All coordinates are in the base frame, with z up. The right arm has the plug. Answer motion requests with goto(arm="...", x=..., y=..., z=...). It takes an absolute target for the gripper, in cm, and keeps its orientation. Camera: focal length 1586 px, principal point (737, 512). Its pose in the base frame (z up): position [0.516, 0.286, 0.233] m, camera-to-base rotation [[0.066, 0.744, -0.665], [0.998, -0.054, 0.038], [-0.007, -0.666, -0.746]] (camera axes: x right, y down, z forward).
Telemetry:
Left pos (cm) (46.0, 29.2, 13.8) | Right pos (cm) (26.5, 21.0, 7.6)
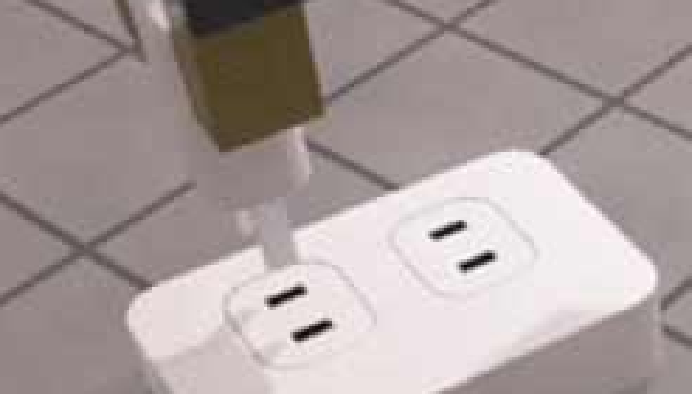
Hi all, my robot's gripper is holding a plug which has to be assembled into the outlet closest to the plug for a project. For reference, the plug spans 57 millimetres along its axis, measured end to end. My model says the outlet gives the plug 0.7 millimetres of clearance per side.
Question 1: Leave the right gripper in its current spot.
goto(arm="right", x=26.5, y=21.0, z=7.6)
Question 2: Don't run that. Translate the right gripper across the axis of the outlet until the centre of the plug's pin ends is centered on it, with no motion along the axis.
goto(arm="right", x=27.0, y=21.3, z=7.6)
